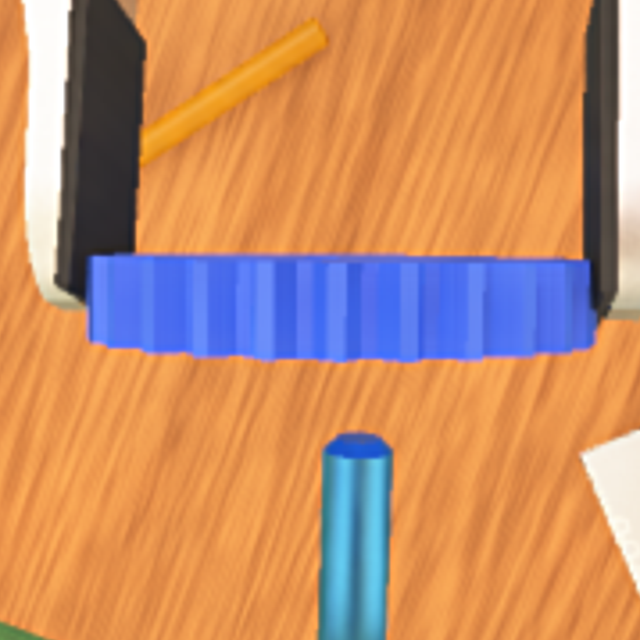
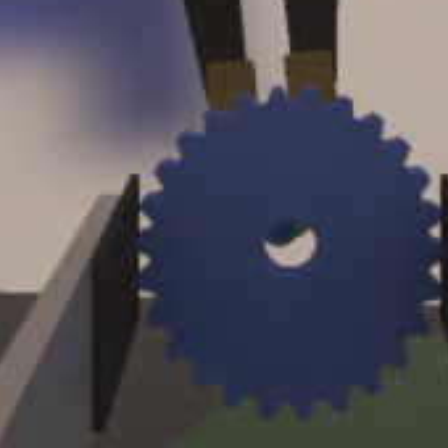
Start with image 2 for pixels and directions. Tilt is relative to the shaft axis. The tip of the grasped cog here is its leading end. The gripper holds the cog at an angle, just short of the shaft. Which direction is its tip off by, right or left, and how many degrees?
Left, 2 degrees

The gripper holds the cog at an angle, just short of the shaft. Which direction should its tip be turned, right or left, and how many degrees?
Right, 2 degrees

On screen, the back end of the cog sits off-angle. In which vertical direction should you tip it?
Up

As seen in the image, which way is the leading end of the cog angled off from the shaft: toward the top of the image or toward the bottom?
top

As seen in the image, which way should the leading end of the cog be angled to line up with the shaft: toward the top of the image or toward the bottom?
bottom

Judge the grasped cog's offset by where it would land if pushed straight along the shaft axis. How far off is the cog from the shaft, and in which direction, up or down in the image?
1 mm down

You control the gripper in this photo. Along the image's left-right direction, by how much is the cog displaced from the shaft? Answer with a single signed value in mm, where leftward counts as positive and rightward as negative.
-2 mm
